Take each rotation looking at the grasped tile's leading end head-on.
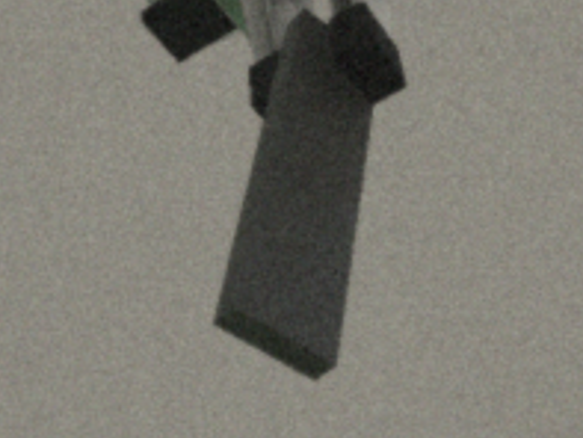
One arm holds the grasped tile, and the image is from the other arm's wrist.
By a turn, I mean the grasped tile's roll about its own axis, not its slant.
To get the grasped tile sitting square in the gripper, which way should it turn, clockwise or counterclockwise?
clockwise
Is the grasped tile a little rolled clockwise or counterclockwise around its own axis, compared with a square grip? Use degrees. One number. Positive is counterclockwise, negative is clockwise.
19.6
